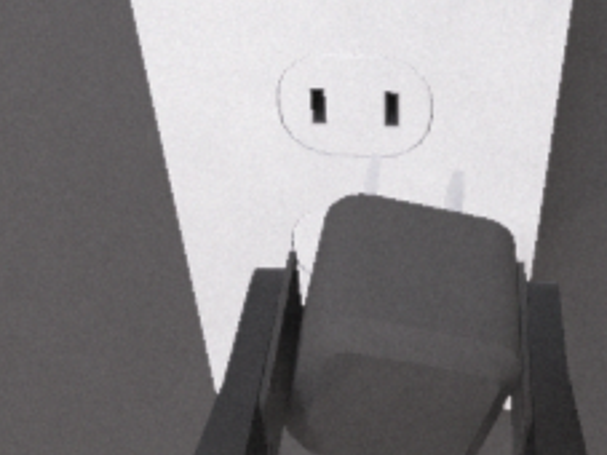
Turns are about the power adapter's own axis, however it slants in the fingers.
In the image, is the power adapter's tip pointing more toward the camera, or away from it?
away

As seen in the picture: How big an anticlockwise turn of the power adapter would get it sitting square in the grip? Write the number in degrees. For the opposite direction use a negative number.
12.5

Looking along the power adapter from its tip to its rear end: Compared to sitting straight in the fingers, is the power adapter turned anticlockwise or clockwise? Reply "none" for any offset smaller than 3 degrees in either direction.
anticlockwise
